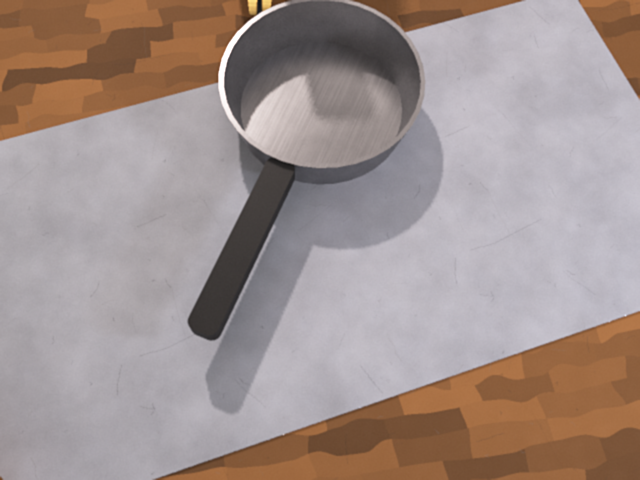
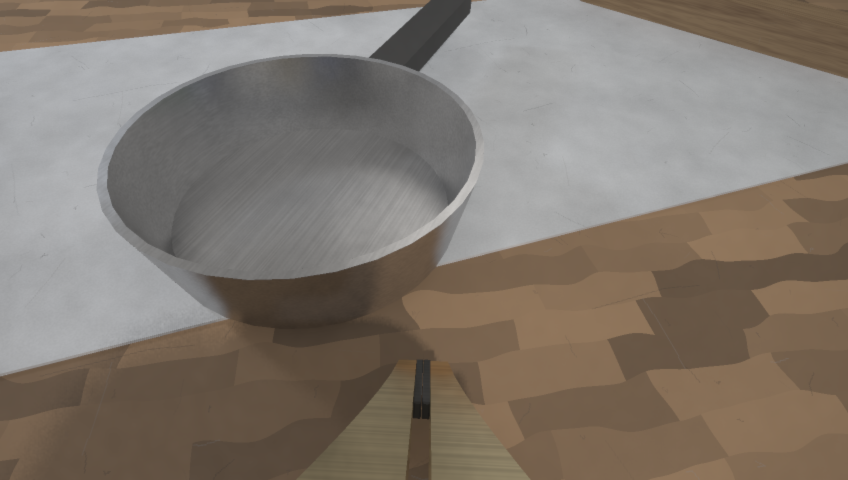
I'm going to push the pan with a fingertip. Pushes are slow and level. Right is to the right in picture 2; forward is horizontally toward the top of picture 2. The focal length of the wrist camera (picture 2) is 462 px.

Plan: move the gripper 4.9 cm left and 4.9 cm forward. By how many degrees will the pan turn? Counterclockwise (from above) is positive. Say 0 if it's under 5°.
-14
